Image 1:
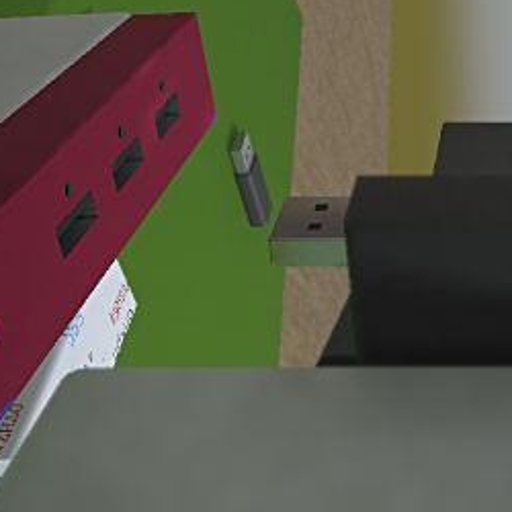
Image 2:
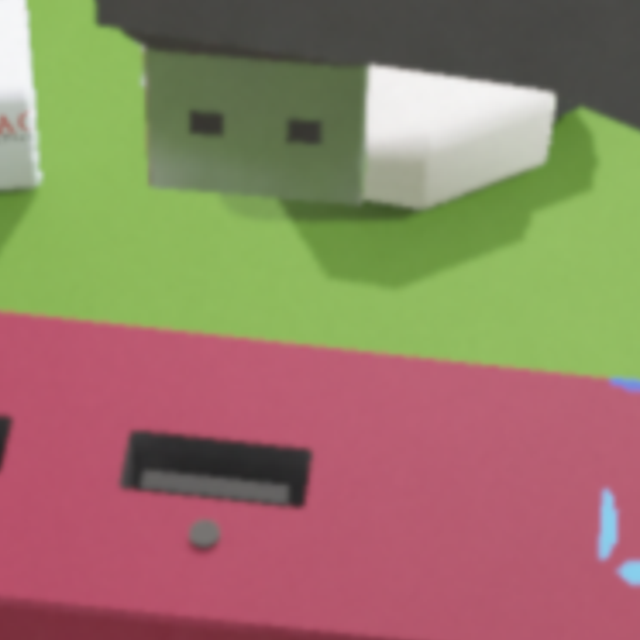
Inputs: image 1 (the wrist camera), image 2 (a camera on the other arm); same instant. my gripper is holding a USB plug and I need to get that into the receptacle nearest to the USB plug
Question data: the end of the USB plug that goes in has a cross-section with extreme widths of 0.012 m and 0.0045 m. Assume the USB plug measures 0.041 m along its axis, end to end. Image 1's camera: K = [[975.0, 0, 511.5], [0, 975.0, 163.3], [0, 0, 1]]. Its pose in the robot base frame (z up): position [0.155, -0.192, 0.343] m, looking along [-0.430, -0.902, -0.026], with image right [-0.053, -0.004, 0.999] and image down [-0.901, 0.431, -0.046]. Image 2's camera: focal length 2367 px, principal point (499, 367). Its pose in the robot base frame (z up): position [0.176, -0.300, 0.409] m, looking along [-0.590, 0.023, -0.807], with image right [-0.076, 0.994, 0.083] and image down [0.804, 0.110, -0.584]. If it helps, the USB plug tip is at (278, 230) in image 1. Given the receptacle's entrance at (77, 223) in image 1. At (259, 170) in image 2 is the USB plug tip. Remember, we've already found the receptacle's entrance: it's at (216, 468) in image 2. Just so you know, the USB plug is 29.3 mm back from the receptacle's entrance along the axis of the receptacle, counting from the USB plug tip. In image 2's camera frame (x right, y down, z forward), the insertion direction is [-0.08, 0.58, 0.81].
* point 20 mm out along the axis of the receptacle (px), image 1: (216, 217)
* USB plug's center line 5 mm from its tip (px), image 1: (314, 230)
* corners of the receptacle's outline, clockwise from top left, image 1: (90, 188), (98, 217), (64, 260), (55, 229)
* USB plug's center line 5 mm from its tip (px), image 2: (259, 107)
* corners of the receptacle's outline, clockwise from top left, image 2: (129, 428), (314, 448), (305, 509), (117, 489)
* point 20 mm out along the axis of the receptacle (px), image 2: (212, 283)
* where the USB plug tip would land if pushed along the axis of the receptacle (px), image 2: (258, 457)
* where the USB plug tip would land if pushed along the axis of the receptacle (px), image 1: (72, 239)

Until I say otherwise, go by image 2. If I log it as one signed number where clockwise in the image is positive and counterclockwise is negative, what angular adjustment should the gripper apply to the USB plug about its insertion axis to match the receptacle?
2°

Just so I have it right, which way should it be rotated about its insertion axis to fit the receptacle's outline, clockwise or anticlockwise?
Clockwise

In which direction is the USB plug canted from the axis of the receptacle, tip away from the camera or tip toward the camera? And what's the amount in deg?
toward, 3°

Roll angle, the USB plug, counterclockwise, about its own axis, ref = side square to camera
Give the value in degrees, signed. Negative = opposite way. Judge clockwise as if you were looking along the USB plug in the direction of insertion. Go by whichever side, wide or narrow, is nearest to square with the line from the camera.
-5

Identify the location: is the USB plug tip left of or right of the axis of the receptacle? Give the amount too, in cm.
right, 0.3 cm

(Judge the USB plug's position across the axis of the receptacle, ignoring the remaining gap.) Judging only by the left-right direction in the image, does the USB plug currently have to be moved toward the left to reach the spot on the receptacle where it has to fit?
Yes

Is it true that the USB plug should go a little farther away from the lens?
No

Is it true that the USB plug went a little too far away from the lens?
Yes
